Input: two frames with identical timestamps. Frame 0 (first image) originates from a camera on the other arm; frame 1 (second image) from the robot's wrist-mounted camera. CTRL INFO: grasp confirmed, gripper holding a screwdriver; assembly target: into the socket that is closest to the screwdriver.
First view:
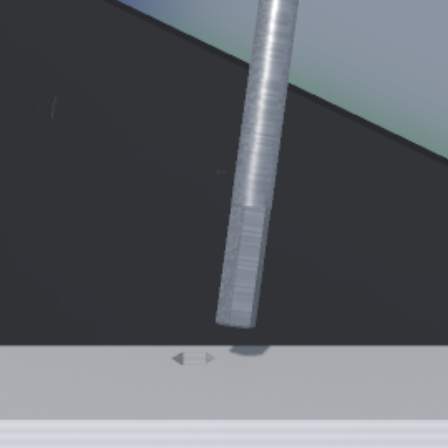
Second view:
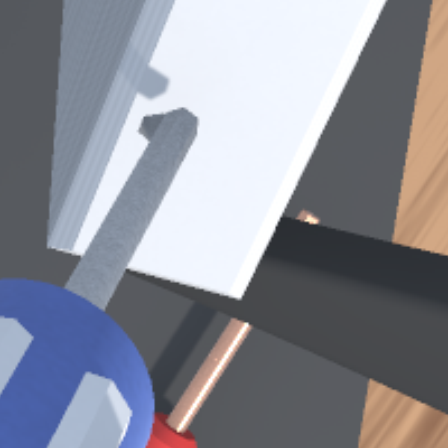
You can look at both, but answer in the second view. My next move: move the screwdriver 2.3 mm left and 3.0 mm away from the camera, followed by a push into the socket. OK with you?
Not yet. Swing the screwdriver's tail end 13.0° right and 13.0° away from the camera, pivoting on its tip. Twist it 13.9° clockwise, as seen from its tail end. Then make that move, and guide it straight in.
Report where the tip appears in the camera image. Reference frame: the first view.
(235, 326)
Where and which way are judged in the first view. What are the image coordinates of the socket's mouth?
(193, 358)
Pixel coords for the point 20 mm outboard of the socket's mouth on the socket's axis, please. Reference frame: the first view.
(191, 125)
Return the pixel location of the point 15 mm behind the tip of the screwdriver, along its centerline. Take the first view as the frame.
(259, 148)
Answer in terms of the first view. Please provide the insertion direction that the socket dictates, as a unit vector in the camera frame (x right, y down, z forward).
[0.00, 0.99, 0.15]
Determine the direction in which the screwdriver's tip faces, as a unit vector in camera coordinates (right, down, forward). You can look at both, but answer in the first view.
[-0.13, 0.98, -0.14]
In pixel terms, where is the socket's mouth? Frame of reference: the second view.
(157, 128)
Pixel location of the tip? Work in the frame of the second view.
(182, 123)
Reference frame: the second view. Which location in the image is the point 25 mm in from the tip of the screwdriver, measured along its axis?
(115, 243)
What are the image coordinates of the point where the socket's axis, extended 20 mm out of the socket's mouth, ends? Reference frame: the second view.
(158, 267)
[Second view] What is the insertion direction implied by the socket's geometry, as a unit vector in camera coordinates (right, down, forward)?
[0.10, -0.54, 0.83]
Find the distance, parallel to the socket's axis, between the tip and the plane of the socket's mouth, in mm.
3.2 mm
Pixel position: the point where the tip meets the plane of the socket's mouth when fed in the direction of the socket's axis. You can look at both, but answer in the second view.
(181, 102)
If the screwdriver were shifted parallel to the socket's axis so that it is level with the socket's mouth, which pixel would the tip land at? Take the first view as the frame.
(235, 363)
